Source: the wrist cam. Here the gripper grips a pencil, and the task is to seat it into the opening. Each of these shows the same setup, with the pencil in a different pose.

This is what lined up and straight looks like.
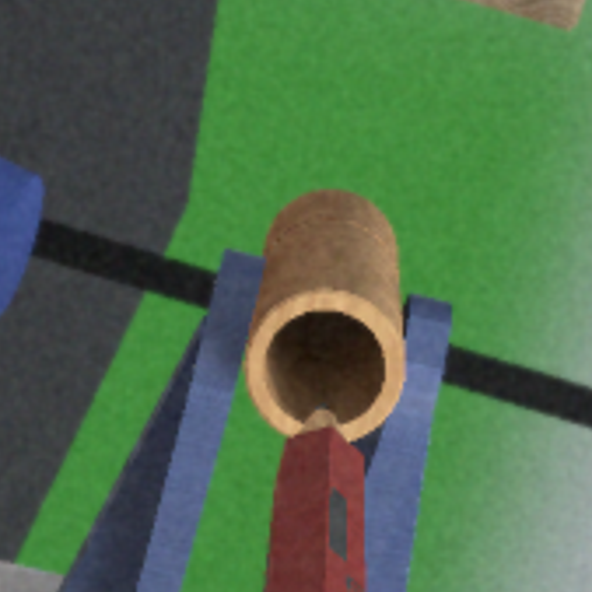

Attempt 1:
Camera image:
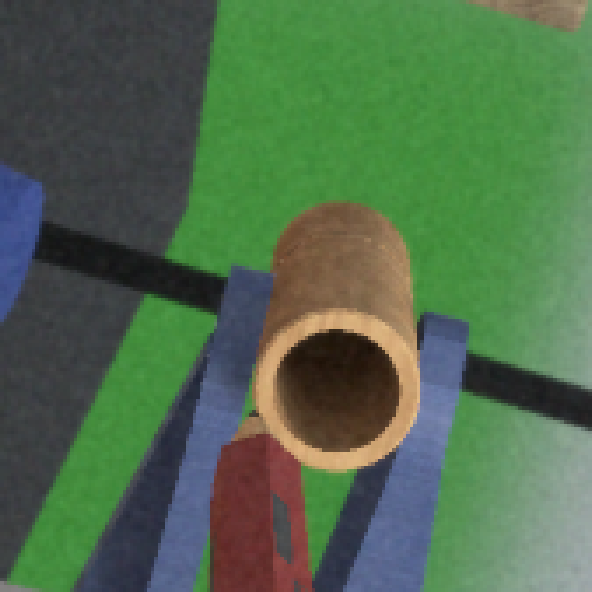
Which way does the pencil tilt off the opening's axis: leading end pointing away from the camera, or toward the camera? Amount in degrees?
0.6° away

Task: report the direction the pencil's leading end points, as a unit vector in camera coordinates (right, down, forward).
[-0.07, -0.19, 0.98]
